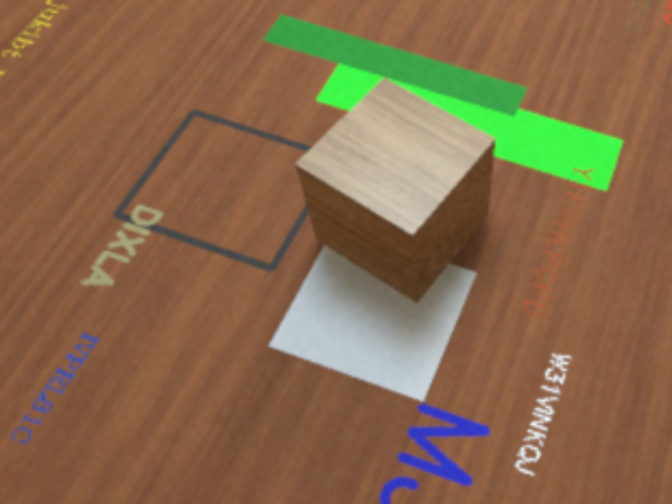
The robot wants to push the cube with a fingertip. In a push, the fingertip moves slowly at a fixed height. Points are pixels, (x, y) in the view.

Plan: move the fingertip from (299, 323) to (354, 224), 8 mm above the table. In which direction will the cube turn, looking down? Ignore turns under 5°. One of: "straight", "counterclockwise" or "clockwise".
clockwise
